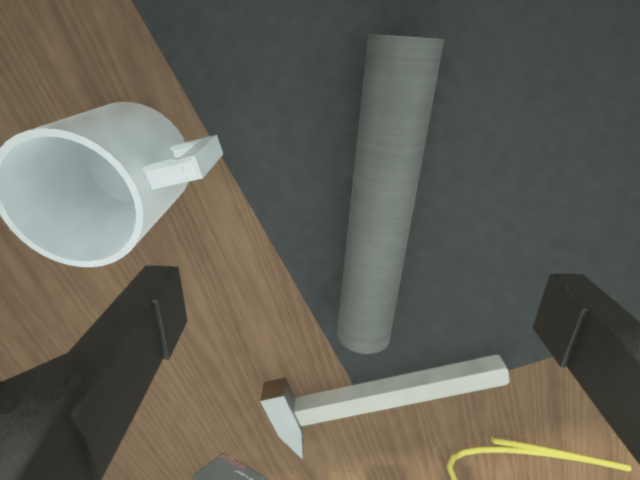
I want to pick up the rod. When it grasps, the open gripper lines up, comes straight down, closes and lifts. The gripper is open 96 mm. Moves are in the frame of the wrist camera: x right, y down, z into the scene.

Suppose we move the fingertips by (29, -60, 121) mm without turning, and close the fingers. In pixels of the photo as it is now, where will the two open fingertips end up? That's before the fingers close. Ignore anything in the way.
(306, 159) and (475, 163)

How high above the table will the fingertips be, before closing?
39 mm

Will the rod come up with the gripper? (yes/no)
no

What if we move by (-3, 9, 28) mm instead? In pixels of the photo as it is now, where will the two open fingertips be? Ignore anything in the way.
(204, 309) and (487, 315)

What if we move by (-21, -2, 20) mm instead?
(139, 279) and (439, 284)

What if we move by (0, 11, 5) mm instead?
(190, 331) and (529, 338)

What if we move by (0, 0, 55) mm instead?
(229, 276) and (466, 280)

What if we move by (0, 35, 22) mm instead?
(206, 392) and (503, 398)

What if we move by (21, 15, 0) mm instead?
(260, 348) and (616, 355)

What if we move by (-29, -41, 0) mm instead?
(74, 141) and (431, 148)

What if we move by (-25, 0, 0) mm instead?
(91, 294) and (447, 301)
